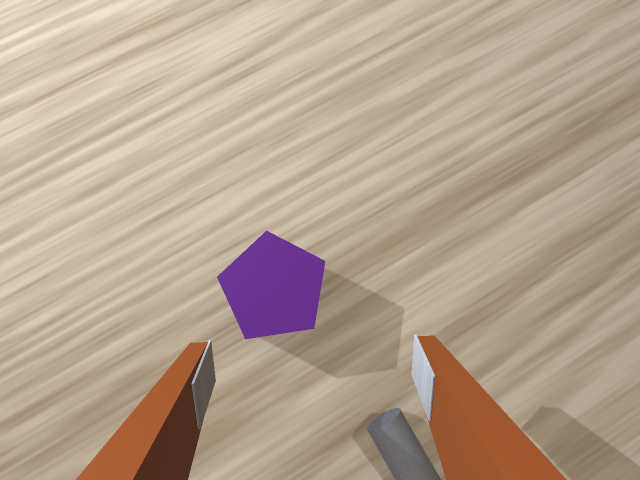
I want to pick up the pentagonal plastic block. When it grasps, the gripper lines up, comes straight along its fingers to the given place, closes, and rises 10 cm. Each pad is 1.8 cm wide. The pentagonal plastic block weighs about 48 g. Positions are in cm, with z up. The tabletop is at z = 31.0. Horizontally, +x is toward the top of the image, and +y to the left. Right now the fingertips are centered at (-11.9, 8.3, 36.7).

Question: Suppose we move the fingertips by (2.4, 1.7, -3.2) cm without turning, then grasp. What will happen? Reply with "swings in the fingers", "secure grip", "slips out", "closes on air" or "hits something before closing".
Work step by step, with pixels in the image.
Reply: Open fingertips: (195, 298) and (356, 294)
Their height above the table: 2.4 cm
Way in: clear.
The fingers overlap it by 1.7 cm from their tips.
Width at the pads: 4.4 cm
Once gripped, the pads press on it about 20° from head-on.
Weight: about 48 g
Center of mass: (277, 289)
The pads can hold that.
Answer: secure grip
